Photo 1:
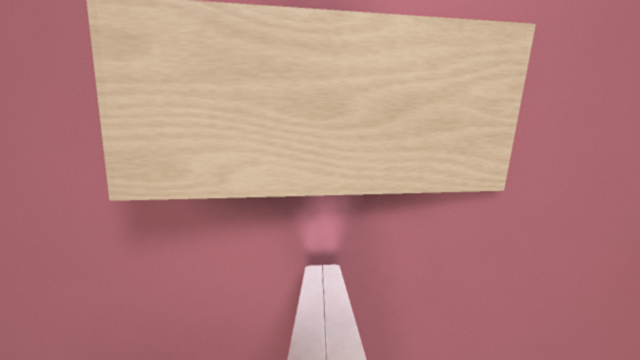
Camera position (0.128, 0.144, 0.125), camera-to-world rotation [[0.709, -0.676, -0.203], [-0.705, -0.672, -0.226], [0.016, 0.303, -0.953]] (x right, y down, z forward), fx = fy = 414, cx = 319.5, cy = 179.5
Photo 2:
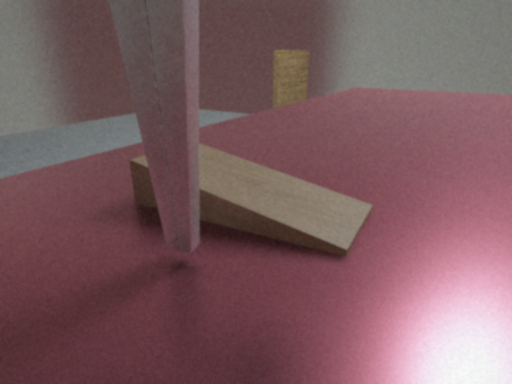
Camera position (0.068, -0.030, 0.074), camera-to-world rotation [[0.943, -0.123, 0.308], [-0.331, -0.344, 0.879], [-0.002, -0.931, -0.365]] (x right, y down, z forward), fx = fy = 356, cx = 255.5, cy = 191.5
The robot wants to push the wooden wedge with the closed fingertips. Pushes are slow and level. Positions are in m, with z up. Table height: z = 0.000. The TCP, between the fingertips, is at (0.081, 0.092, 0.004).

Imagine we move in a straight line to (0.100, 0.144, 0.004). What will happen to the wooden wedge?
It slides, and turns clockwise by about 10° (seen from above).

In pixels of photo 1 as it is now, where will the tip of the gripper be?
(244, 120)

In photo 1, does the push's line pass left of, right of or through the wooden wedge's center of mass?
Left of it
